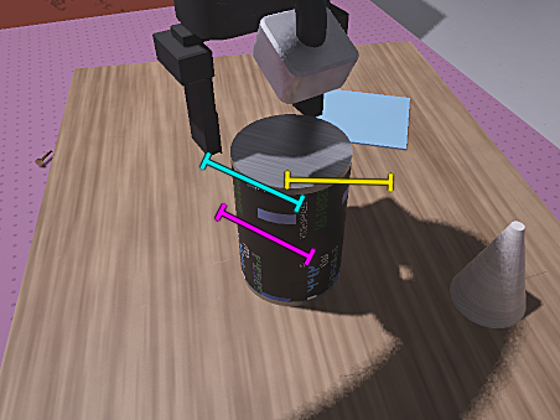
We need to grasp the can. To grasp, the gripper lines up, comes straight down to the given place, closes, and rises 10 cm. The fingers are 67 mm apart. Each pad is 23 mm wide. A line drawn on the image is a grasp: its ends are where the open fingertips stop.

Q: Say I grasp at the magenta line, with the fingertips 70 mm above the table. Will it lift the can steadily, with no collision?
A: No
